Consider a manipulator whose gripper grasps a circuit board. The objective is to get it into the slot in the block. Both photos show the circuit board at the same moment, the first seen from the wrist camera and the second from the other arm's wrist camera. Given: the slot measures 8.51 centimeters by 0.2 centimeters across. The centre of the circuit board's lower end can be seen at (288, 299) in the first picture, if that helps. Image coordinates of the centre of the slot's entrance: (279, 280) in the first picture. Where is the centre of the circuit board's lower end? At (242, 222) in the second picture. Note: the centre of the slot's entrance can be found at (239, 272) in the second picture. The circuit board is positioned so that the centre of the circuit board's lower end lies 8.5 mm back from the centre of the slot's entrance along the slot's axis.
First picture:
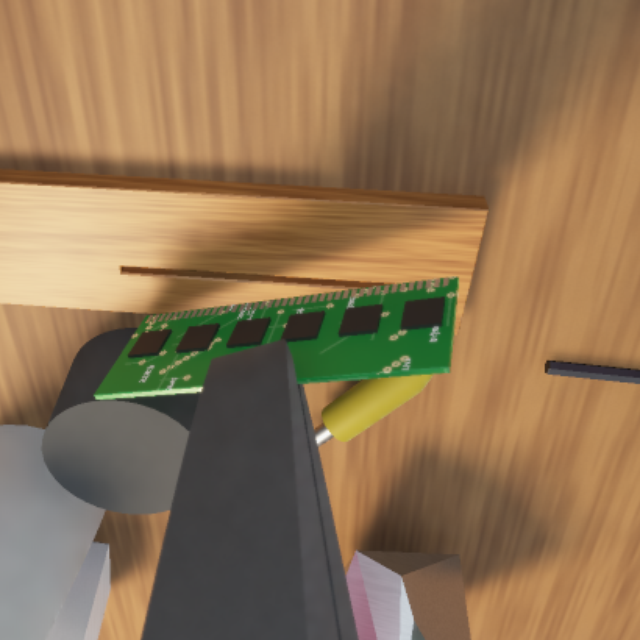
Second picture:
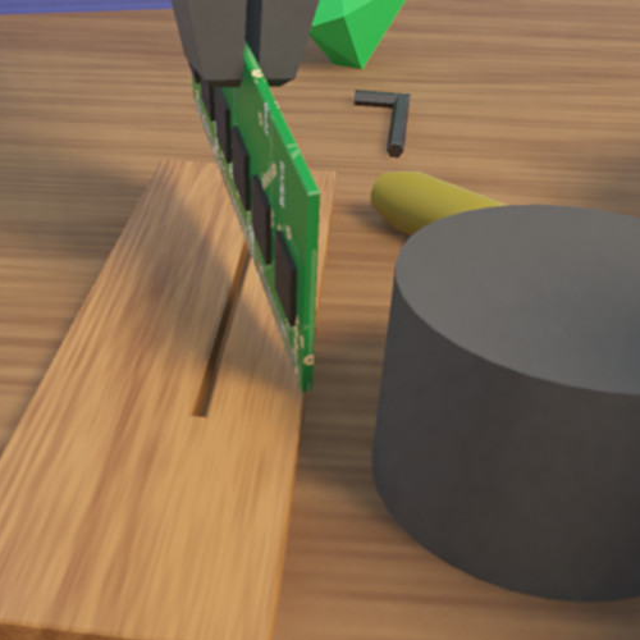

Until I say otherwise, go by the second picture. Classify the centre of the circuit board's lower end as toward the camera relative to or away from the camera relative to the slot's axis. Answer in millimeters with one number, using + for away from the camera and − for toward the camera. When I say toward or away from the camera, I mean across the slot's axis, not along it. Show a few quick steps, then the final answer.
The second picture: leading end at (242, 222), slot at (239, 272)
The first picture: leading end at (288, 299), slot at (279, 280)
Let g be the gap along the axis, d the offset away from the second picture's camera, and s the offset to the right in the second picture
s ≈ 0.4 mm
In the second picture it looks 8.8 mm out along the axis: 0.88 g + 0.48 d = 8.8
In the first picture it looks 2.8 mm across the axis (right is positive): 0.99 d + 0.14 s = 2.8
Solving: g = 8.5 mm, d = 2.8 mm
Final answer: 2.8
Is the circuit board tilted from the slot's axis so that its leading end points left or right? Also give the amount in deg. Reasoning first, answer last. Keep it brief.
Leading end at (242, 222)
20 mm back along its center line: (239, 119)
If it were straight, that would be at (244, 109)
The difference has a component of 4.8 px left
At about 6.2 px/mm, that's 4.8 / 6.2 = 0.8 mm
Its rear end leans asin(0.8 / 20) = 2° that way, so its leading end points right
Final answer: right, 2°
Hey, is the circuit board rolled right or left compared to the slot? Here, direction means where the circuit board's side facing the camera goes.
right
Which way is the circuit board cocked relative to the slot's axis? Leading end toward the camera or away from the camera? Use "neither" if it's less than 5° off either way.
away
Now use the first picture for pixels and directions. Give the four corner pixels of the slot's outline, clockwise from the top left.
(127, 267), (436, 287), (435, 293), (127, 273)
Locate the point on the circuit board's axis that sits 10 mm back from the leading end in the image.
(279, 322)
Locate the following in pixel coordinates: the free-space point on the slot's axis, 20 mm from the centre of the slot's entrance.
(275, 326)
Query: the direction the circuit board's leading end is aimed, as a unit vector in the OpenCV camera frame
[0.29, -0.57, 0.77]
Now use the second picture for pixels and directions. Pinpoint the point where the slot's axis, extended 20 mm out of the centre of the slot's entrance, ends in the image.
(241, 165)
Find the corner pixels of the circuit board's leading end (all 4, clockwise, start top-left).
(195, 107), (203, 106), (308, 381), (298, 383)
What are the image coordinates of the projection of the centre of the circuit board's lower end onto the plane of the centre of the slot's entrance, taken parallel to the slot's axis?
(241, 265)
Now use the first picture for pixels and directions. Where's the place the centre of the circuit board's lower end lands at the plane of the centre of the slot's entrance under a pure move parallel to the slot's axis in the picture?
(290, 281)
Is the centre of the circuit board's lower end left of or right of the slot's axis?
right
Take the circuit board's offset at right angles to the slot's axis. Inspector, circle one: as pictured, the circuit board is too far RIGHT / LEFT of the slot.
Right
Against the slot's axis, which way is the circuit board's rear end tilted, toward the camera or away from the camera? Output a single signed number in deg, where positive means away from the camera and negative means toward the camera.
-1
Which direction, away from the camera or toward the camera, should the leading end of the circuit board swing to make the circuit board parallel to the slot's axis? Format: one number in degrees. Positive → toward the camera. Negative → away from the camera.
1
